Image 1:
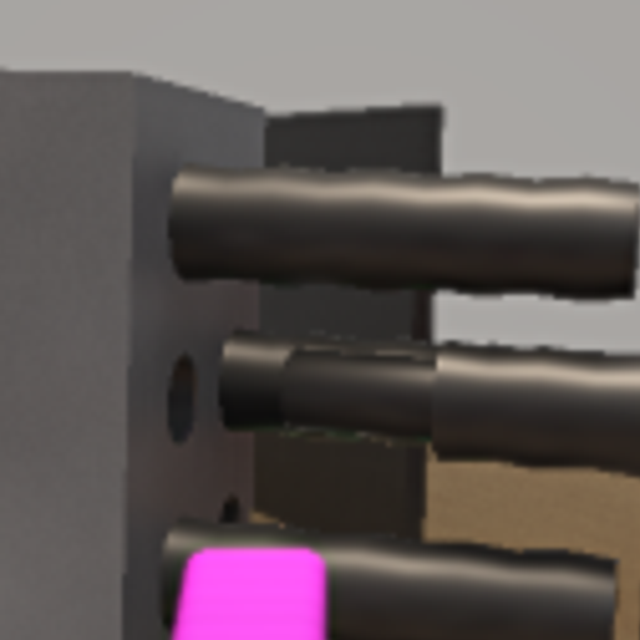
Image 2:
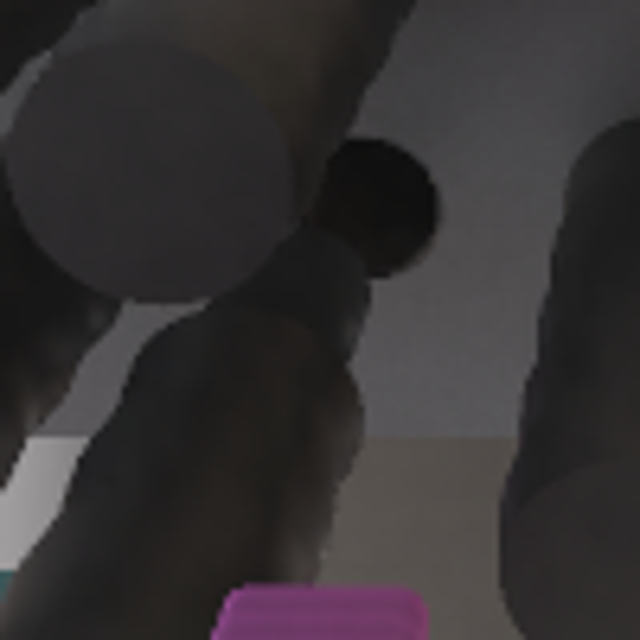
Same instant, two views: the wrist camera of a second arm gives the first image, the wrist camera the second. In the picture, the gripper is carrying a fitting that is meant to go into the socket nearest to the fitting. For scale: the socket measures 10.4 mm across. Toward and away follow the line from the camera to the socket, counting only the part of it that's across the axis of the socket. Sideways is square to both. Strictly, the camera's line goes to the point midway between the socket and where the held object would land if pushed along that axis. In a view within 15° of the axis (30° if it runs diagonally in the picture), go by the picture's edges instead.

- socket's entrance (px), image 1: (183, 400)
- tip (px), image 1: (291, 389)
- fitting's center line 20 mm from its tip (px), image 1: (459, 401)
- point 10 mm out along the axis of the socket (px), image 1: (263, 405)
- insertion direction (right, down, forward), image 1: [-0.98, -0.06, 0.21]
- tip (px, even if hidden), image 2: (299, 286)
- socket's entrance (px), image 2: (365, 207)
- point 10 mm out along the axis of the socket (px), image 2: (342, 259)
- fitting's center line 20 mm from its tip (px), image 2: (237, 429)
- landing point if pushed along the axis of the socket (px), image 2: (334, 214)
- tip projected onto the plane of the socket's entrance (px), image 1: (182, 381)

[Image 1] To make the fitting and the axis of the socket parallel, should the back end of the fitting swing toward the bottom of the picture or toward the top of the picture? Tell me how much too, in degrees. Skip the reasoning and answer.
1 deg up

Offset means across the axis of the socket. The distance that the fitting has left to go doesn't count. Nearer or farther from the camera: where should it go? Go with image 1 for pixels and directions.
farther

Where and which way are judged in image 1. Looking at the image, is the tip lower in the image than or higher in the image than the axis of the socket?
higher

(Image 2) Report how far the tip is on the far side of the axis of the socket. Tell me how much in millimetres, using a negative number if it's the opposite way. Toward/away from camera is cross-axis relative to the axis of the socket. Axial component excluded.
1.5

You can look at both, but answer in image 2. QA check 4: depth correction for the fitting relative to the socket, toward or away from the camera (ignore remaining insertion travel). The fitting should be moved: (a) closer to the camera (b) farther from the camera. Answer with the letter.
a

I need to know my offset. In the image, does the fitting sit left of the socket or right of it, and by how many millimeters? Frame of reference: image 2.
Left of it, 1.8 mm

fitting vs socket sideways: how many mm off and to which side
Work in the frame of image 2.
1.8 mm, left
